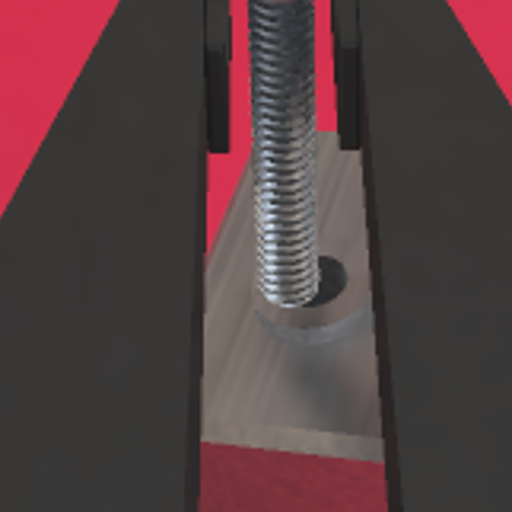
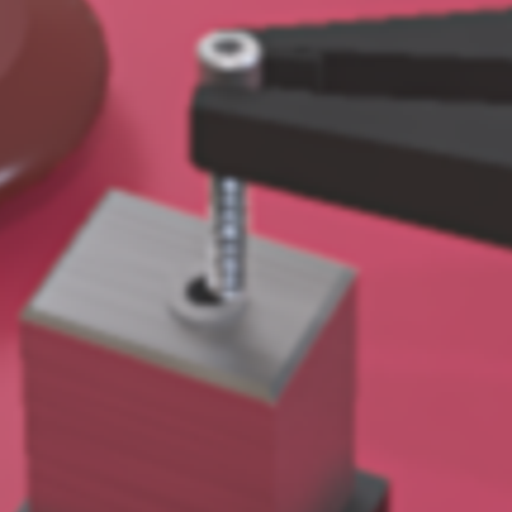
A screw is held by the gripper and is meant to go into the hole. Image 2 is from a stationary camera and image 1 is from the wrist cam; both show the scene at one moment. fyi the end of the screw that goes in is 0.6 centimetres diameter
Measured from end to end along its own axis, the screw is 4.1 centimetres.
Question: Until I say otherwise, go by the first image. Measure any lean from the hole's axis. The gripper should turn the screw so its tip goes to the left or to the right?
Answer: So the tip goes to the right.
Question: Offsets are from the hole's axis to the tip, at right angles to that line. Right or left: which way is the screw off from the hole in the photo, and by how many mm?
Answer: Left, 2.5 mm
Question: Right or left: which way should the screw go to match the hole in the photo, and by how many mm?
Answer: Right, 2.5 mm
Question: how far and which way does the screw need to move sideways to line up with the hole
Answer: 2.5 mm right
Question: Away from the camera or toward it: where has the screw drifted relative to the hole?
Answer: Toward it
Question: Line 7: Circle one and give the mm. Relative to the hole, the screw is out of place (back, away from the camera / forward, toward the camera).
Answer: Forward, toward the camera, 3.3 mm
